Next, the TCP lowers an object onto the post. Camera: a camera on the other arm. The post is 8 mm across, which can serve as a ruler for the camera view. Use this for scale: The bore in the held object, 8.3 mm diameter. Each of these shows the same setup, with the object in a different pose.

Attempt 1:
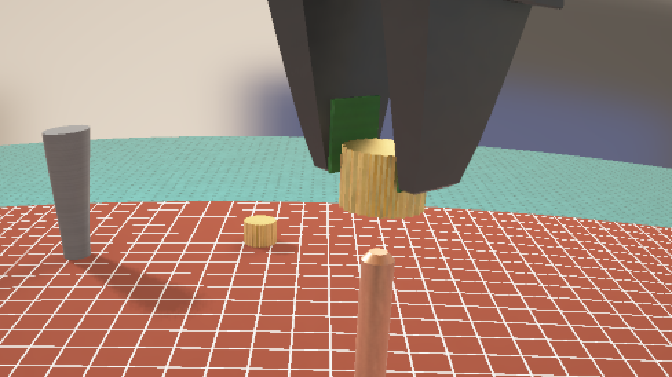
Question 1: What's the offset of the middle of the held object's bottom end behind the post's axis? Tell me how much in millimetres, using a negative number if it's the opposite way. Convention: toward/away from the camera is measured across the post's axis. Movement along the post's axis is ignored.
0.0

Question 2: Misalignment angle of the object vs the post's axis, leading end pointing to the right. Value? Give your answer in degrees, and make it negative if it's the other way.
0

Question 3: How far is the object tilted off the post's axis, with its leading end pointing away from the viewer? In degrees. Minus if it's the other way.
0

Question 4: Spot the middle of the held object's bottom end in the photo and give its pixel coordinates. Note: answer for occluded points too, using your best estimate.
[381, 206]

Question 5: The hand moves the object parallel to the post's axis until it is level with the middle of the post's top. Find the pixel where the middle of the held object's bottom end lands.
[378, 251]

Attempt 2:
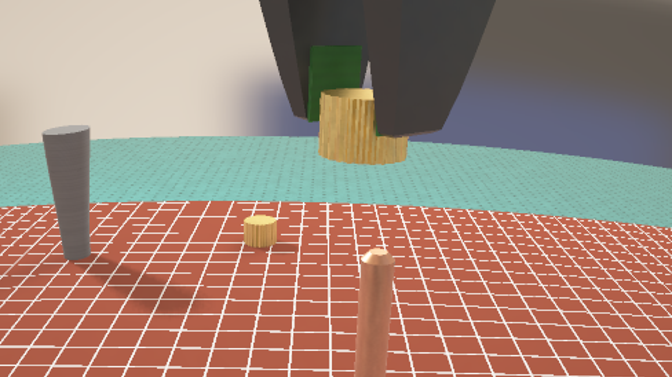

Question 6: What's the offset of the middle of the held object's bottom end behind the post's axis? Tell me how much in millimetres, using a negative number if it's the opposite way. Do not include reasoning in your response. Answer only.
-0.2

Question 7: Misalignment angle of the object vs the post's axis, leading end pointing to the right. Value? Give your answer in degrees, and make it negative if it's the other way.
0

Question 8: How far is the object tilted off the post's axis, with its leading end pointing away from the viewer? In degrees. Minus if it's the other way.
0

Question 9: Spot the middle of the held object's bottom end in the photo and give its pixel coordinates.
[362, 155]

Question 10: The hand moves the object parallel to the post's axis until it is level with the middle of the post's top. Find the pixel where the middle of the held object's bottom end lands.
[356, 250]

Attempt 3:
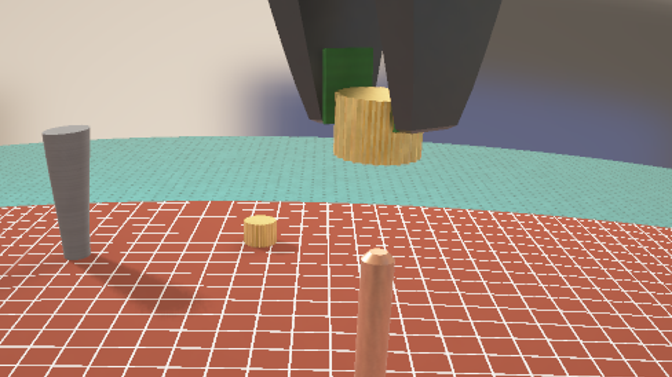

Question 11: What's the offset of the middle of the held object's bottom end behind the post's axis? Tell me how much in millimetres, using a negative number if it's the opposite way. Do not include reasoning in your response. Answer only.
+0.5

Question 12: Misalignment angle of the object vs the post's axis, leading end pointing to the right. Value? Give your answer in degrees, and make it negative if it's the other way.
0

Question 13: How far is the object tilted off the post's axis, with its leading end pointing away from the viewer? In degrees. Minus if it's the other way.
+3

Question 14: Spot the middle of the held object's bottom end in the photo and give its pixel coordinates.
[377, 154]

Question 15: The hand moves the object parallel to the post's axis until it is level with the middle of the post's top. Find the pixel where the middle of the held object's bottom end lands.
[370, 250]

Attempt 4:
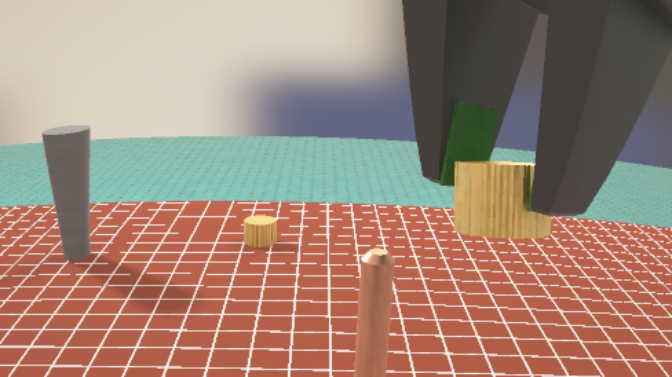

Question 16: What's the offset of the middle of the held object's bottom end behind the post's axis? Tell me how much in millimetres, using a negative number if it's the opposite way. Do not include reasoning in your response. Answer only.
-19.2

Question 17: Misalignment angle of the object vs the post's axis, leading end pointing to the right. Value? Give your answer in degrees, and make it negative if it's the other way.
+5

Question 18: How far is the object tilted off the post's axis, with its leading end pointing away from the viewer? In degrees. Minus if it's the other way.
-10

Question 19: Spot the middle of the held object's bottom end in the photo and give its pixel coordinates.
[502, 231]

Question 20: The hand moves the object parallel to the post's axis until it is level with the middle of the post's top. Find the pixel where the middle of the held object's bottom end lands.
[492, 296]

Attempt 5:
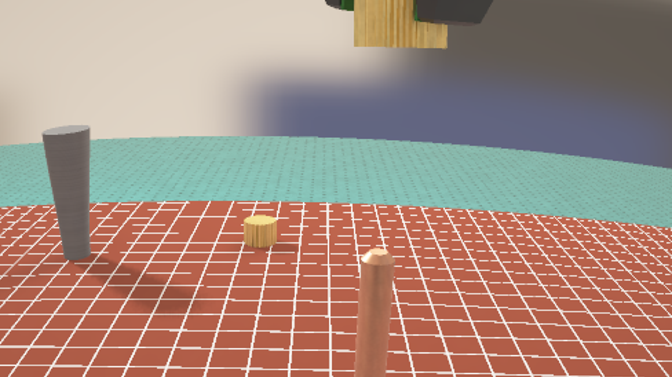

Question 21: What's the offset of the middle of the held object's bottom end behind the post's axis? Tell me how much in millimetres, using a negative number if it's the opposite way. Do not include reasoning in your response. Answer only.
-1.4

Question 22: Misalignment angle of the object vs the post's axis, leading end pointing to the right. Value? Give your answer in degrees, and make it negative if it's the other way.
+3

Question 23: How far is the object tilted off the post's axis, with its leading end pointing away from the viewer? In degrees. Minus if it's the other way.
-3

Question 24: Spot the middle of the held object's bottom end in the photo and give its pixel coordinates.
[400, 46]

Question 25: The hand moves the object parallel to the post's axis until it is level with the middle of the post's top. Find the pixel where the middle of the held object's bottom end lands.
[385, 254]

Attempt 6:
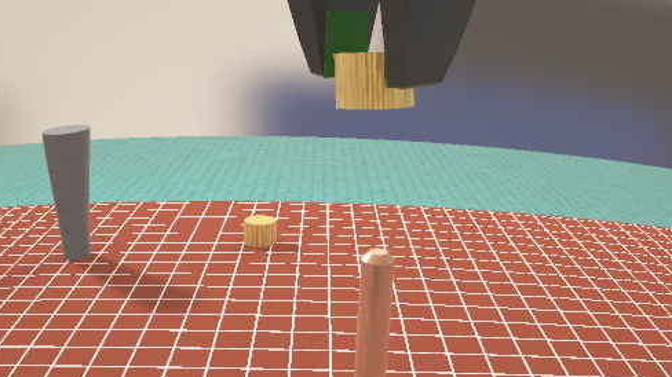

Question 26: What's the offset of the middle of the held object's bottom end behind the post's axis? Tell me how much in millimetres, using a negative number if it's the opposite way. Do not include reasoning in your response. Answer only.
+23.2

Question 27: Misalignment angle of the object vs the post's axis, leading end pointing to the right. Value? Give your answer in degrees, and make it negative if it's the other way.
+5

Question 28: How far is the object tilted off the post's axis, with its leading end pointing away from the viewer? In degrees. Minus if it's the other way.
-4

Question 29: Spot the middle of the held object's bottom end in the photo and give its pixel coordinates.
[375, 106]

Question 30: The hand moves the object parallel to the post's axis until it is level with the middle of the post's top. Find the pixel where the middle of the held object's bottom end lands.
[367, 221]
